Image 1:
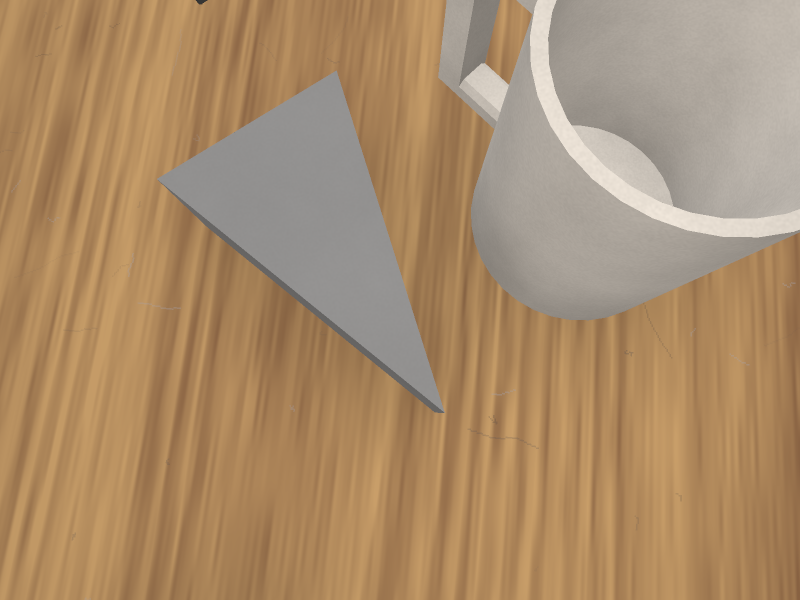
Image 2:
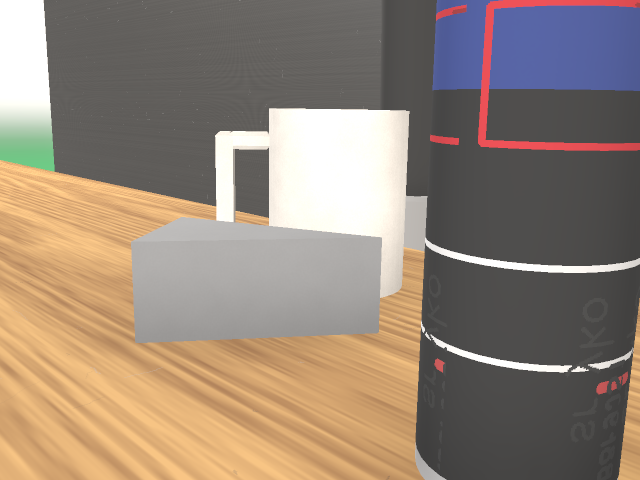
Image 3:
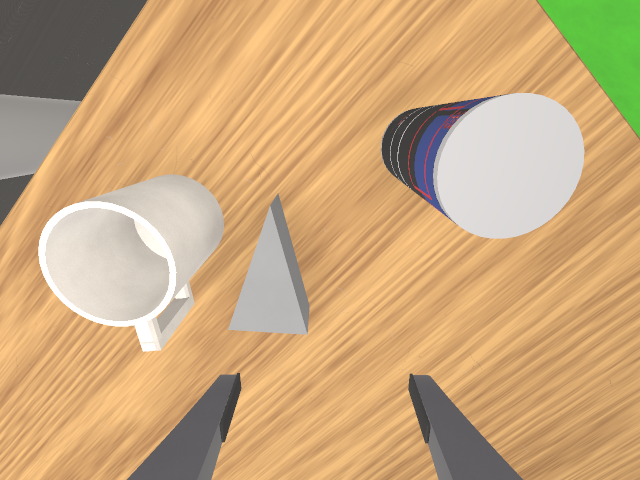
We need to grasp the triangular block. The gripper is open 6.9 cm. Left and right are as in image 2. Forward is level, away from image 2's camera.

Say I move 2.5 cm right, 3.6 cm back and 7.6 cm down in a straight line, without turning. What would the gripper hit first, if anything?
Nothing
